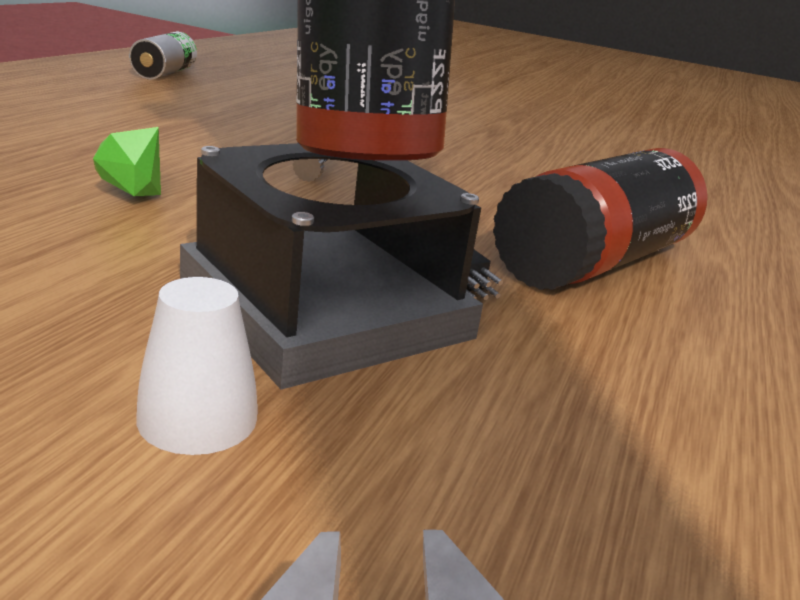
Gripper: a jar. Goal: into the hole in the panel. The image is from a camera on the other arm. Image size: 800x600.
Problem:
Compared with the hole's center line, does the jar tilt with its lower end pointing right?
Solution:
yes
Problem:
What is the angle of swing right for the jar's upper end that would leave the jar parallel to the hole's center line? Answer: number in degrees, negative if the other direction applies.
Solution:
3.8
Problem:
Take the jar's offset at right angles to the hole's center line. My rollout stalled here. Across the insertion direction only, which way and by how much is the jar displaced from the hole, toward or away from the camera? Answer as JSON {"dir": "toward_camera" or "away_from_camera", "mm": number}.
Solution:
{"dir": "toward_camera", "mm": 1.9}
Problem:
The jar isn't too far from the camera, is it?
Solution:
No, it isn't.
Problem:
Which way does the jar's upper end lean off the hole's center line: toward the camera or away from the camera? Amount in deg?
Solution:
away, 7.8 deg
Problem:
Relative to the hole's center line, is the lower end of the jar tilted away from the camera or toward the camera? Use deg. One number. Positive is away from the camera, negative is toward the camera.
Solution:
-7.8
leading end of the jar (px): (370, 150)
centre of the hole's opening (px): (337, 176)
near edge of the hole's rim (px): (333, 200)
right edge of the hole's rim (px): (410, 184)
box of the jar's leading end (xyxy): [303, 141, 436, 160]
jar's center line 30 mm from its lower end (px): (374, 42)
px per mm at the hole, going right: 3.3
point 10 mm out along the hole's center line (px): (340, 143)
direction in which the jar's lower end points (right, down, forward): [-0.06, 0.94, 0.32]
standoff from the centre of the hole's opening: 9.7 mm
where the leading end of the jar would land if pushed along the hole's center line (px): (366, 181)
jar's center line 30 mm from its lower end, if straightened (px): (382, 44)
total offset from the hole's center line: 9.0 mm
